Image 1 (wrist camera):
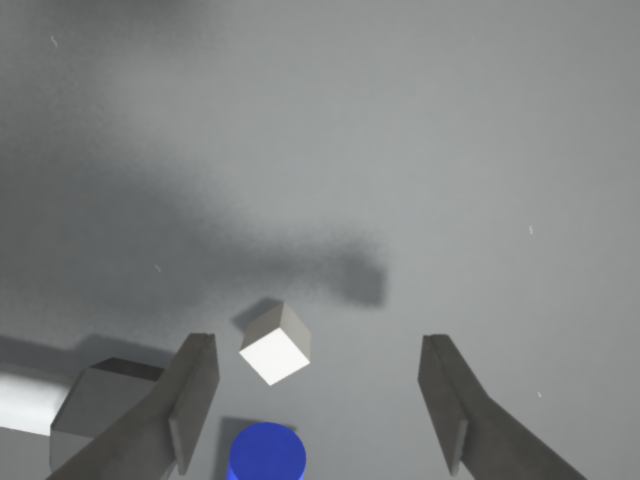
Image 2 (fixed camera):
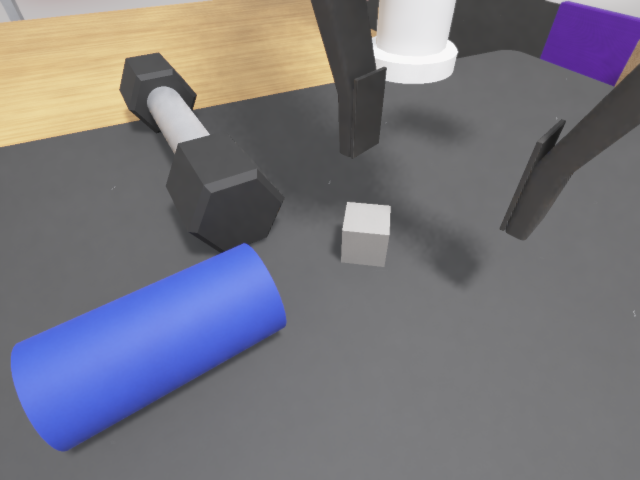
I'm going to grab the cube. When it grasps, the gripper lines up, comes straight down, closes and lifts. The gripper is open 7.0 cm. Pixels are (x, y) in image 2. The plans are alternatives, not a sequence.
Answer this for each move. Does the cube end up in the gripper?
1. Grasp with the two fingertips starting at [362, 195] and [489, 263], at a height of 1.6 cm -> No
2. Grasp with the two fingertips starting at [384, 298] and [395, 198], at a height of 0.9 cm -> Yes
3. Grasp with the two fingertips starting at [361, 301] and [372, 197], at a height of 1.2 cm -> Yes
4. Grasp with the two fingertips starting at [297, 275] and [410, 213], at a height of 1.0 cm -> Yes
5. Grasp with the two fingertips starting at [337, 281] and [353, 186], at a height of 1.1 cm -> Yes
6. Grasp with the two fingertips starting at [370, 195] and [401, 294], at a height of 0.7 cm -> Yes
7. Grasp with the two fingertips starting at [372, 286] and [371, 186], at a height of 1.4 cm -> Yes
